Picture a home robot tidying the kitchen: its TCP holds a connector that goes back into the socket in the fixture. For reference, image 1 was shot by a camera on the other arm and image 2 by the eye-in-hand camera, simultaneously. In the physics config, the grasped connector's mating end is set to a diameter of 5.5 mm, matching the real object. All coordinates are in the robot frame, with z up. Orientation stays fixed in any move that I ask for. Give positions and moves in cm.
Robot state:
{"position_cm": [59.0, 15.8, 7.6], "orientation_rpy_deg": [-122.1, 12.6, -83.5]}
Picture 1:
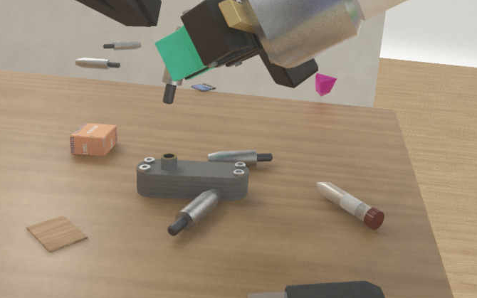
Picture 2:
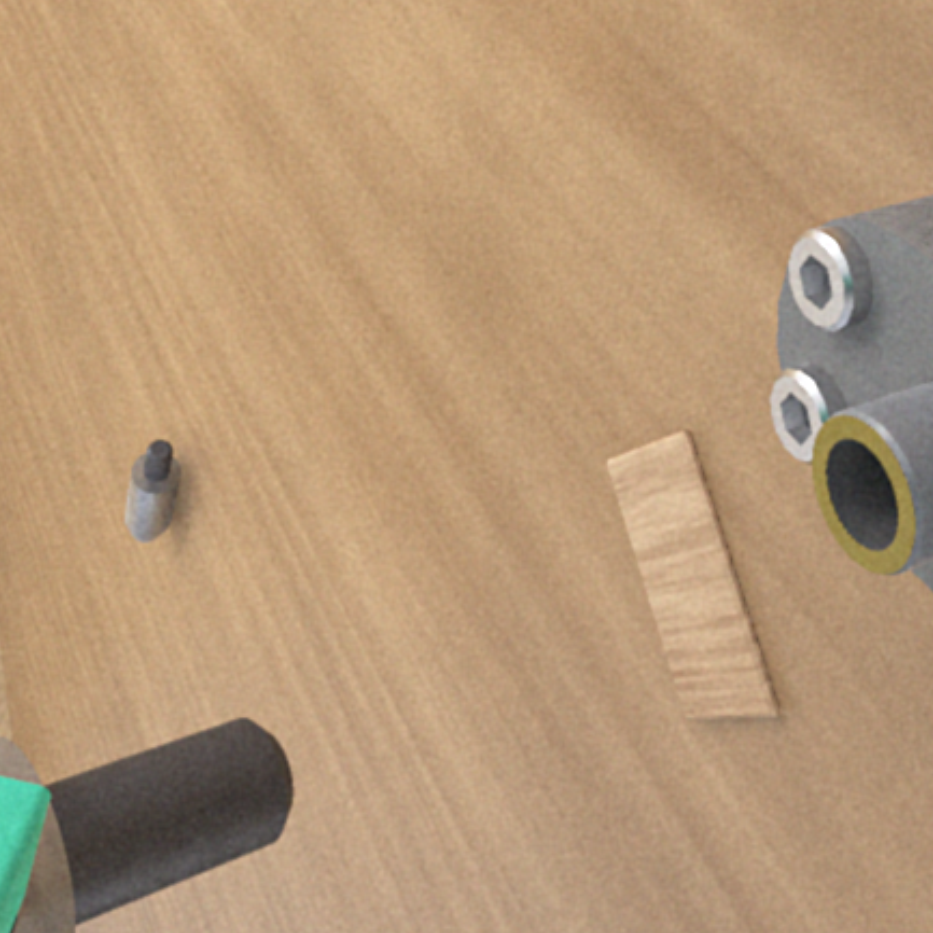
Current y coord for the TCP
15.8
